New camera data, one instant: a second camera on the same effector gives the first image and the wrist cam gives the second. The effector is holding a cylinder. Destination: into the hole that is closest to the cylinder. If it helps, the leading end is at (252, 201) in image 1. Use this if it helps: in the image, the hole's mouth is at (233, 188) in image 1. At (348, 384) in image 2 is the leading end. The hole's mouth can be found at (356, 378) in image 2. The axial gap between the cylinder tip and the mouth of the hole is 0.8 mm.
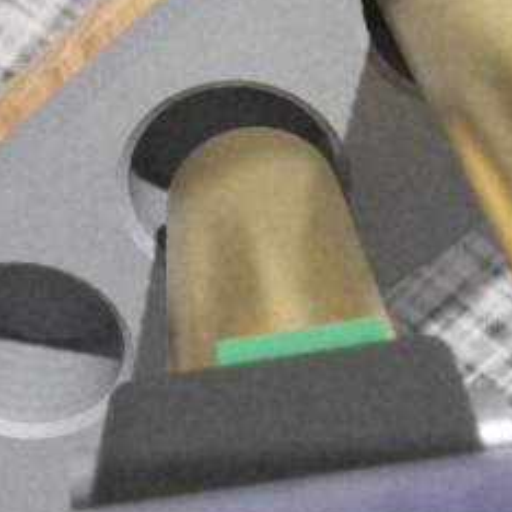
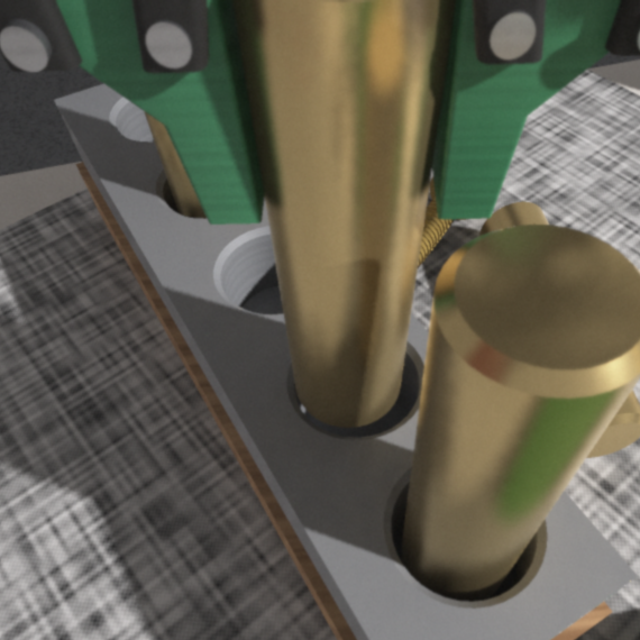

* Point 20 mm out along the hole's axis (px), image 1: (236, 267)
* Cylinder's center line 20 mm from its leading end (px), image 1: (266, 276)
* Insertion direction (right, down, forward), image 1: [-0.01, -0.39, 0.92]
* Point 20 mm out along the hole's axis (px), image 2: (354, 325)
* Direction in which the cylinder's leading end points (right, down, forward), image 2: [-0.01, 0.48, 0.88]
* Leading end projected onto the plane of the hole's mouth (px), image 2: (348, 386)
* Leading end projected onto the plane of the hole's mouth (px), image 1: (252, 198)
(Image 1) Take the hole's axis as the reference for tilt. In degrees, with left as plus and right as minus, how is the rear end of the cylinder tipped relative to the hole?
-3.0°
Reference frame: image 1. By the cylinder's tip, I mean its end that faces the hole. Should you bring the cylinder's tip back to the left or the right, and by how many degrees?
The right, 3.0°
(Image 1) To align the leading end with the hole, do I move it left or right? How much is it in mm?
2.6 mm left
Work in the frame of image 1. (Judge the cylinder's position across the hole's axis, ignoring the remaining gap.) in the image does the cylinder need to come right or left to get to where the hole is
left
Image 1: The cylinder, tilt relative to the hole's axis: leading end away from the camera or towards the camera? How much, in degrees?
2.2° away
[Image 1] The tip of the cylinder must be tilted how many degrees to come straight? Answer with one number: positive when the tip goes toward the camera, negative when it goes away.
+2.2°
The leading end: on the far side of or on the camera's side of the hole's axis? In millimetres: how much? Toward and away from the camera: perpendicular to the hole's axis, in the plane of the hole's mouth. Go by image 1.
1.7 mm to the far side
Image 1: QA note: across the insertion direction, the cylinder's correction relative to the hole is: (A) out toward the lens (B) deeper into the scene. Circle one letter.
A
